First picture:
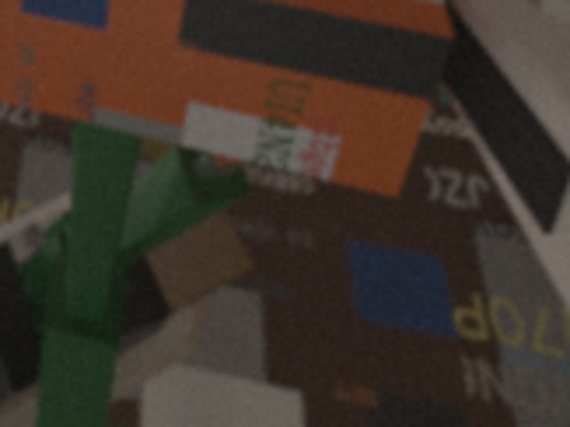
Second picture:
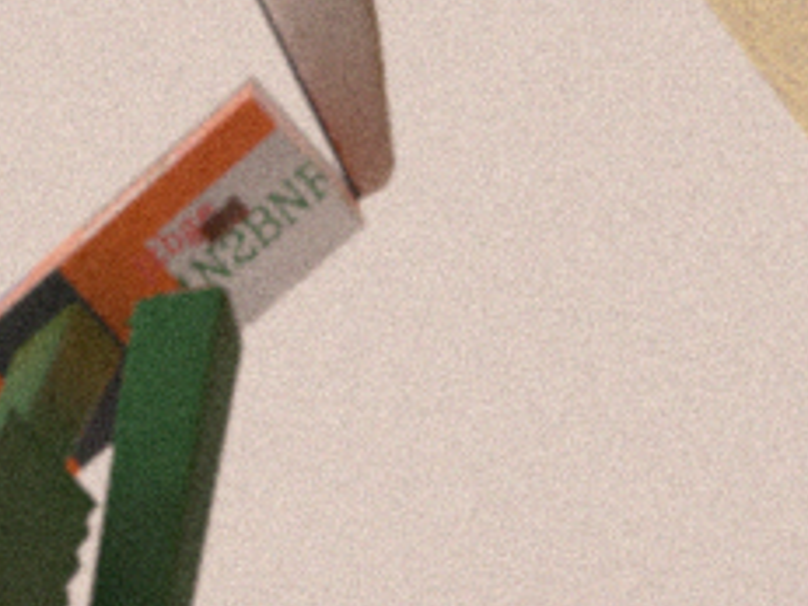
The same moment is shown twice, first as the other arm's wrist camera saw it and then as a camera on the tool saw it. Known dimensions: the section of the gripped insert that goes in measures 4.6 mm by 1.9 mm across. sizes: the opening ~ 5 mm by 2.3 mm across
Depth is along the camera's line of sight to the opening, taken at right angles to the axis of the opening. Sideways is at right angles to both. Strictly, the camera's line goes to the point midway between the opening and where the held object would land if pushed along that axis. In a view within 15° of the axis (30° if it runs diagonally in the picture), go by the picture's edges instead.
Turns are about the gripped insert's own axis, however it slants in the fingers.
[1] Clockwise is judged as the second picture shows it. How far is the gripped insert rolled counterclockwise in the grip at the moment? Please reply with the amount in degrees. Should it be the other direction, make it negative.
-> 12
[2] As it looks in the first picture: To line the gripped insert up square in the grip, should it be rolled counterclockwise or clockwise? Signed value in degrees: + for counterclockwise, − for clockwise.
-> 12
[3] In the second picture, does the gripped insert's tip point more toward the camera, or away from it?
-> away
